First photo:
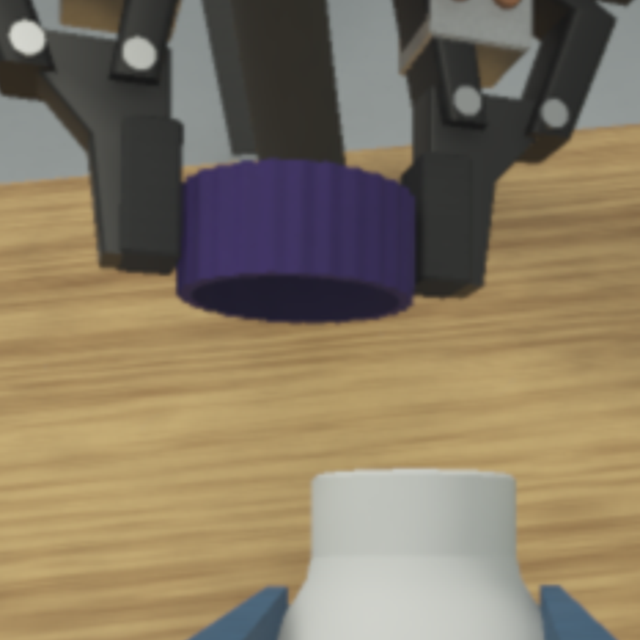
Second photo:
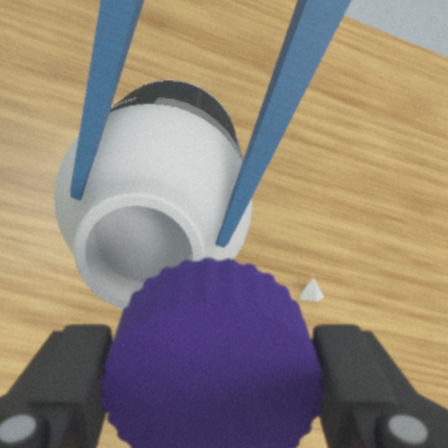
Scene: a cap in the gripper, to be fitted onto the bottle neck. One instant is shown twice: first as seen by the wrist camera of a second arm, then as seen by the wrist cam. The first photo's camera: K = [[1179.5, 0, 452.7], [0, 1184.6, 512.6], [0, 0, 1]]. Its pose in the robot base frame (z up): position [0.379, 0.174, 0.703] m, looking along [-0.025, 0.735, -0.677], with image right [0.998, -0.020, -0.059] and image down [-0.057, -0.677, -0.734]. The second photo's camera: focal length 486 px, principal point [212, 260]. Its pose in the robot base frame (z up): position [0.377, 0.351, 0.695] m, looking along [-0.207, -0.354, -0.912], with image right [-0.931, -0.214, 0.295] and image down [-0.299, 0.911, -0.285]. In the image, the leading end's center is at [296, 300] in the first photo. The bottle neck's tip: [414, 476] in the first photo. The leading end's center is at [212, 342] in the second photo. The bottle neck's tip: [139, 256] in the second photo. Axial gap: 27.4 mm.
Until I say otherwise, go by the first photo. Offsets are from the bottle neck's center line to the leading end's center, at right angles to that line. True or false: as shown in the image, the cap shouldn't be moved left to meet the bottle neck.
True
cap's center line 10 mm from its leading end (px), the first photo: [297, 236]
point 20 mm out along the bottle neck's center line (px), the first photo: [413, 348]
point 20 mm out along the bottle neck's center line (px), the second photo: [126, 298]
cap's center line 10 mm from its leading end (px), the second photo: [212, 375]
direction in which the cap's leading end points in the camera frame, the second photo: [0.00, -0.42, 0.91]
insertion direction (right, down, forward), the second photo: [-0.01, -0.43, 0.90]
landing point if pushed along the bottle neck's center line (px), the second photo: [211, 277]
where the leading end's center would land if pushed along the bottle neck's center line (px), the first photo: [296, 477]
